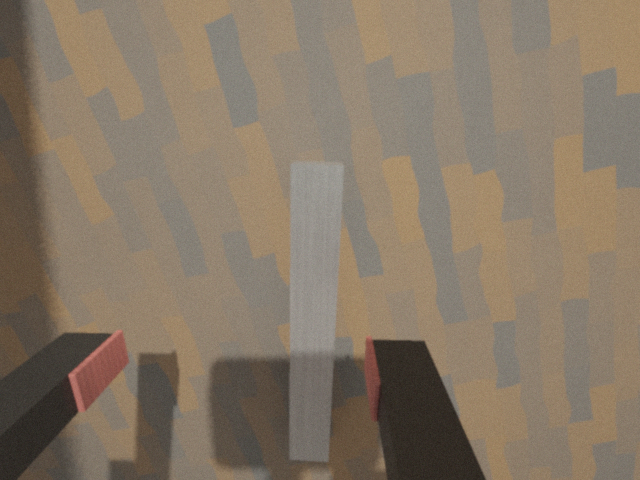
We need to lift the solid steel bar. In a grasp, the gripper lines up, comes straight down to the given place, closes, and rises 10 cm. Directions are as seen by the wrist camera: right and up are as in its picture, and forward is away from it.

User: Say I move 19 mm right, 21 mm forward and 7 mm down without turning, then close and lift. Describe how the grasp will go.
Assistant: The fingers miss it, and close on air.

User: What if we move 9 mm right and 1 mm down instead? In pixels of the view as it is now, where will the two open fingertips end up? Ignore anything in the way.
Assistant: (159, 349) and (398, 355)

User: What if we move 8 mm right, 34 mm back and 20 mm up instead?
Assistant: (61, 298) and (439, 305)

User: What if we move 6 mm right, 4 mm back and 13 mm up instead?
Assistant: (139, 303) and (388, 308)

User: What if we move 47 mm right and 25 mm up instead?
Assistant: (292, 257) and (534, 261)

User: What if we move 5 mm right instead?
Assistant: (144, 345) and (383, 351)

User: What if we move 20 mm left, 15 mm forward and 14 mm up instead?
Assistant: (93, 289) and (297, 293)

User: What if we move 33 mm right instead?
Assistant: (241, 345) and (482, 351)
